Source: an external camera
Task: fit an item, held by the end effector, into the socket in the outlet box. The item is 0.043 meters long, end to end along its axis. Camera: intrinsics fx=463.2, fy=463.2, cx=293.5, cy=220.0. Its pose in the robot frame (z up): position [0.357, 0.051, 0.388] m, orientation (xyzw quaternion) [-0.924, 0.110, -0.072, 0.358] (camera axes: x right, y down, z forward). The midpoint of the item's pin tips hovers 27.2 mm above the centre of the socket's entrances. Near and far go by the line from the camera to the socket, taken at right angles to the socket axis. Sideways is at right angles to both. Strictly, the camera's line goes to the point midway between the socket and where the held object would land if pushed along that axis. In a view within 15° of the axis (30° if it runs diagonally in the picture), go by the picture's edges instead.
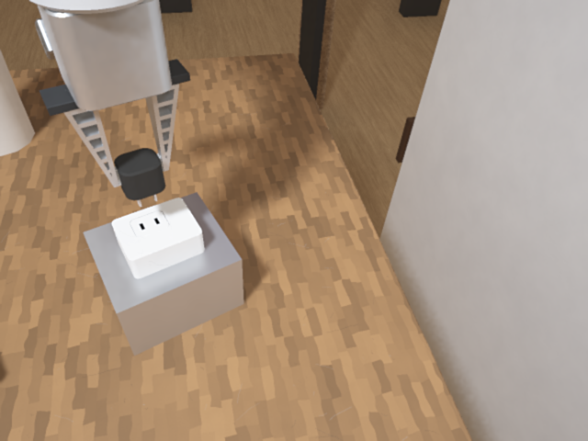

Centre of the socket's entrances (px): (149, 223)
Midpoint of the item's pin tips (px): (147, 201)
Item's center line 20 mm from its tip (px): (142, 183)
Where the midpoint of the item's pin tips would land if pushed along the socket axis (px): (153, 224)
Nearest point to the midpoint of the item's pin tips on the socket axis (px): (143, 200)
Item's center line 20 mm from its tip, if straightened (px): (142, 183)
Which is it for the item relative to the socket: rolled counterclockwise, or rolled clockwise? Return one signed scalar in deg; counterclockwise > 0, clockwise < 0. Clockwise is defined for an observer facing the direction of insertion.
0
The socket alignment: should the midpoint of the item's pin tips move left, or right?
Left
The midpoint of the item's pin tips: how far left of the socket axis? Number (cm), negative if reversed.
-0.3
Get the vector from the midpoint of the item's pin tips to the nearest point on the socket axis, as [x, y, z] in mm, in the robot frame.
[-2.9, 1.7, 0.0]
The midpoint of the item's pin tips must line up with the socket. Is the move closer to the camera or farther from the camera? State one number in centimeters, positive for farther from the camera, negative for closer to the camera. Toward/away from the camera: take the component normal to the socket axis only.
0.2
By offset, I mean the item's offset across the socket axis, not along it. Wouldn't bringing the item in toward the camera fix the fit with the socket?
No
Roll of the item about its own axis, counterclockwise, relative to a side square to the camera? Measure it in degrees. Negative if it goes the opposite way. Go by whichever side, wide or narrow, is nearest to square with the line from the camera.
10
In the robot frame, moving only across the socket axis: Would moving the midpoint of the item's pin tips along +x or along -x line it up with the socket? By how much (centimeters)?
0.3 cm -x
